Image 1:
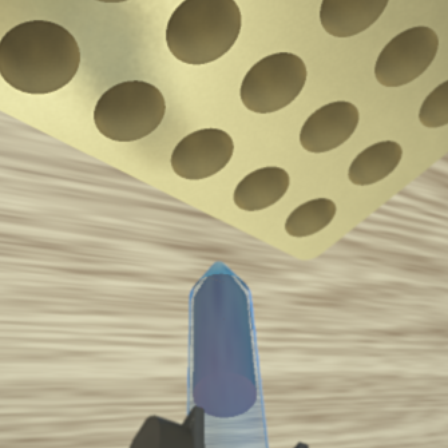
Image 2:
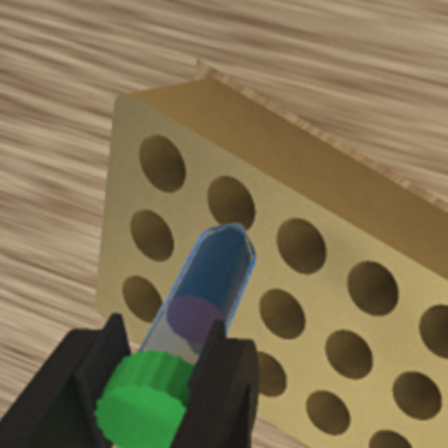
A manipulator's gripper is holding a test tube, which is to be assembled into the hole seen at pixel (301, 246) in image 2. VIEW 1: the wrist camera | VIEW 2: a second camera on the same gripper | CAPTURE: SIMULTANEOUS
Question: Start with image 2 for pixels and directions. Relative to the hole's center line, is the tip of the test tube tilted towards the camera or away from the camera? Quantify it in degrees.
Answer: away, 16°

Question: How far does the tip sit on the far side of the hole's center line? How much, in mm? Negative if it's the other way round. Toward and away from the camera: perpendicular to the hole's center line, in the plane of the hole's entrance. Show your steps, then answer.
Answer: Image 2: tip at (237, 229), hole at (301, 246)
Image 1: tip at (218, 267), hole at (202, 154)
Let g be the gap along the axis, d the offset away from image 2's camera, and s the offset downward in image 2
s ≈ -9.2 mm
In image 2 it looks 9.7 mm out along the axis: 0.61 g + 0.79 d + 0.03 s = 9.7
In image 1 it looks -6.5 mm across the axis (right is positive): 0.97 d + 0.24 s = -6.5
Solving: g = 22.1 mm, d = -4.4 mm
Final answer: -4.4

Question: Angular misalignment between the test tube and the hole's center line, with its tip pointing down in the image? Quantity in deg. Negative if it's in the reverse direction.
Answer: -19

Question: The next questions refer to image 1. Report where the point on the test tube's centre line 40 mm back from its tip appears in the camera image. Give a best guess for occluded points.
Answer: (226, 422)

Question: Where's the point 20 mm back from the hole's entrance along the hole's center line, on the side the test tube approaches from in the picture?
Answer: (234, 223)

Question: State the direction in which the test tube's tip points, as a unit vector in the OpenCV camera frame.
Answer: [0.02, -0.57, 0.82]

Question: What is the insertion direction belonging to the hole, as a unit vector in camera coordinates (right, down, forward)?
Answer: [-0.29, -0.75, 0.60]

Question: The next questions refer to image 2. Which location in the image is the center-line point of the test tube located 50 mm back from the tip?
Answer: (170, 372)

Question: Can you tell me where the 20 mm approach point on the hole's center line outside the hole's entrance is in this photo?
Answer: (251, 273)

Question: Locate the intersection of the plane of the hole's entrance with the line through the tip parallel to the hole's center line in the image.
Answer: (295, 203)

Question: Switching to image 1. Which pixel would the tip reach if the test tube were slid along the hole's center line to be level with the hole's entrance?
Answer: (186, 191)
